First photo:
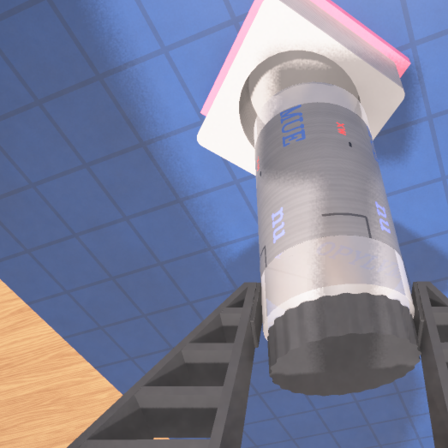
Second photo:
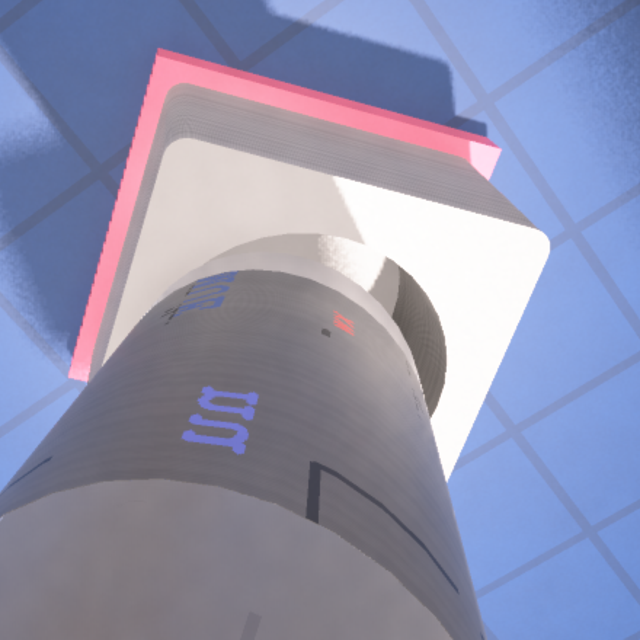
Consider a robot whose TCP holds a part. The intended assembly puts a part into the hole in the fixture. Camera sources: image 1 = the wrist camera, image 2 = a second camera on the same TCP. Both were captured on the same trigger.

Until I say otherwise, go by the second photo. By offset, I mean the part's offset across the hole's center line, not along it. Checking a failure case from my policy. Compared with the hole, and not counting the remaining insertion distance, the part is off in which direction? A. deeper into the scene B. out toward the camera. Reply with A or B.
B

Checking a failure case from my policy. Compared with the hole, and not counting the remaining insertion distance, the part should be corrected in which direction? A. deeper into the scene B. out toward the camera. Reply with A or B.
A

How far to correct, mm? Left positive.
-5 mm

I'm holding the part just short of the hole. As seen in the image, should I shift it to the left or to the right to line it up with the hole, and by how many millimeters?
To the right, 5 mm

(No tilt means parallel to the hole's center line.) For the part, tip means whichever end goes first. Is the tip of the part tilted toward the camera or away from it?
away

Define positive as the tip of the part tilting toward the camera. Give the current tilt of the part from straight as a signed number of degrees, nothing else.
-16

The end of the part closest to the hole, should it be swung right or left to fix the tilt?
It should be swung left.

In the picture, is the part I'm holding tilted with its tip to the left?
No

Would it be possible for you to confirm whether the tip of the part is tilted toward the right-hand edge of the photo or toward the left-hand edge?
It is tilted toward the right-hand edge.
